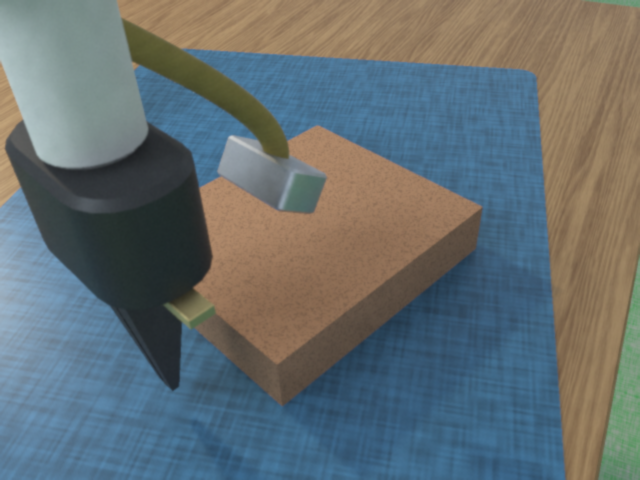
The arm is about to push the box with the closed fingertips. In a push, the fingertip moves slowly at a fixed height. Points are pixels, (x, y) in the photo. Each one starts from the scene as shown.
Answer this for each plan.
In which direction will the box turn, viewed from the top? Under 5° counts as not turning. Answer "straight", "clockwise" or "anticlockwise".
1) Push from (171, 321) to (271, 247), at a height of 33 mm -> straight
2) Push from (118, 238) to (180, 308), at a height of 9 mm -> anticlockwise
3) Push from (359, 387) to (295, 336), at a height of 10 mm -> clockwise
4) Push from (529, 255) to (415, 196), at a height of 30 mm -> anticlockwise
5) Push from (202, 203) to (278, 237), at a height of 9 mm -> straight
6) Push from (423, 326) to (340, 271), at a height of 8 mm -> straight
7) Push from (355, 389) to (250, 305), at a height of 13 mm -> clockwise
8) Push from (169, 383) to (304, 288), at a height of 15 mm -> anticlockwise
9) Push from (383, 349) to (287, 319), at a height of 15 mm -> clockwise
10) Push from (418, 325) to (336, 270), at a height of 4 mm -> straight
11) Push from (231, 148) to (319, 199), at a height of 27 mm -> clockwise
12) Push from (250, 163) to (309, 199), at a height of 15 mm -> clockwise
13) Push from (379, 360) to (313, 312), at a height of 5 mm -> clockwise
